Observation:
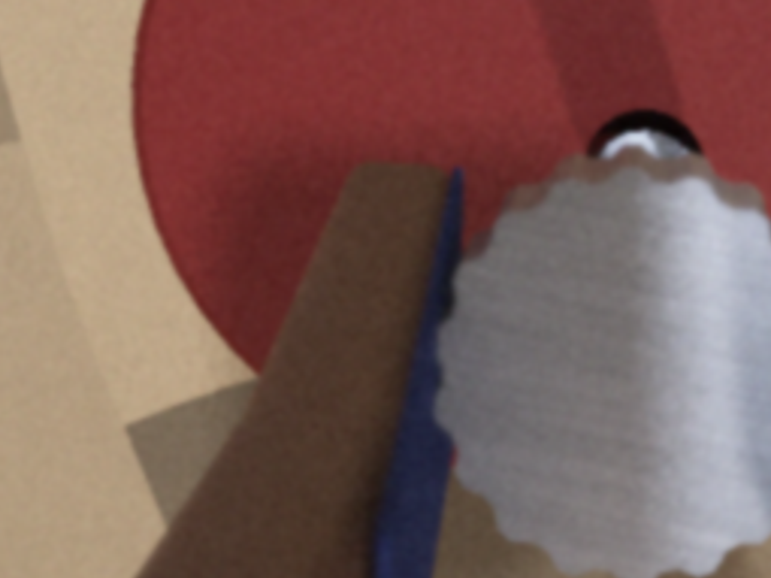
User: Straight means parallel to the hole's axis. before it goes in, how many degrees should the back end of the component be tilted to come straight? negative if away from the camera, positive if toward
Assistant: -6.0°
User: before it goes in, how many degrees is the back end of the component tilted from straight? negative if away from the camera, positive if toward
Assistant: +6.0°
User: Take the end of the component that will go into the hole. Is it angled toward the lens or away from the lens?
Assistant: Away from the lens
